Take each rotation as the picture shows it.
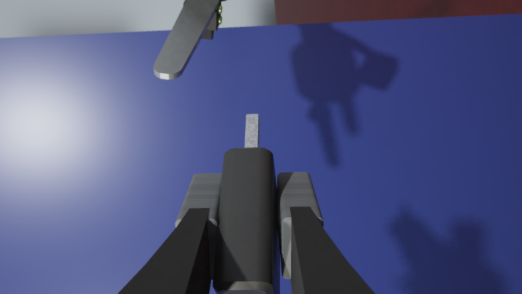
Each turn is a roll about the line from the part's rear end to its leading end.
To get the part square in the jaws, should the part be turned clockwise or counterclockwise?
Clockwise
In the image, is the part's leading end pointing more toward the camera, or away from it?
Away
